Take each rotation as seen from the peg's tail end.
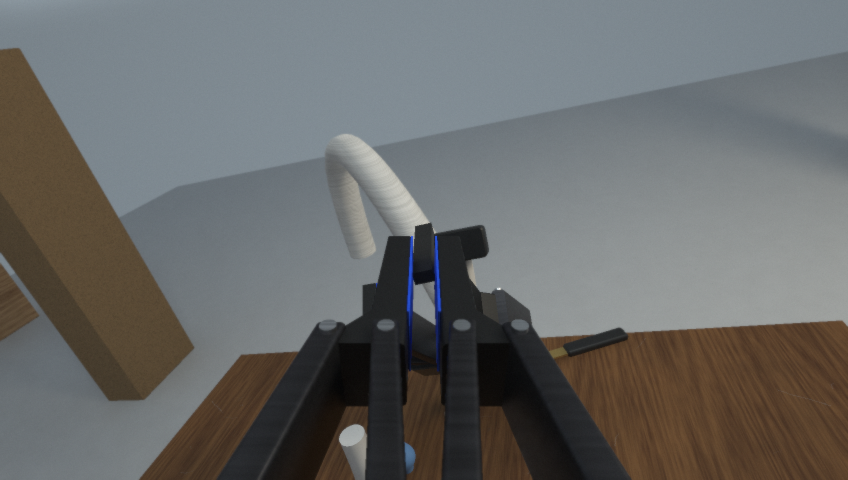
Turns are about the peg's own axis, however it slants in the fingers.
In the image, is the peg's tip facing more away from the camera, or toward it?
Away
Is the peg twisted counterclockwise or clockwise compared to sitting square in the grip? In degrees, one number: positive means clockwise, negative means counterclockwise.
-14
